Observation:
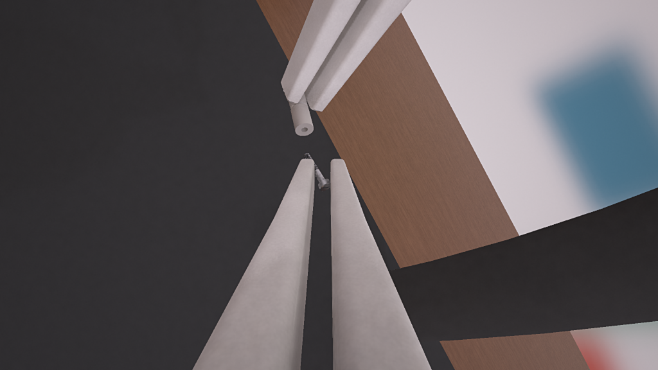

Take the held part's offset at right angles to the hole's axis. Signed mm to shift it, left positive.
-2.0 mm
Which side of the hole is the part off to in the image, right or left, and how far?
Left, 2.0 mm
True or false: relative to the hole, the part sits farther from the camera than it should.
True
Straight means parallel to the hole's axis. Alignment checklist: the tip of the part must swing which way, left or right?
right
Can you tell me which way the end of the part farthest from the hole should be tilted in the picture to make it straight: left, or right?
Left
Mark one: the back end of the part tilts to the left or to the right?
right
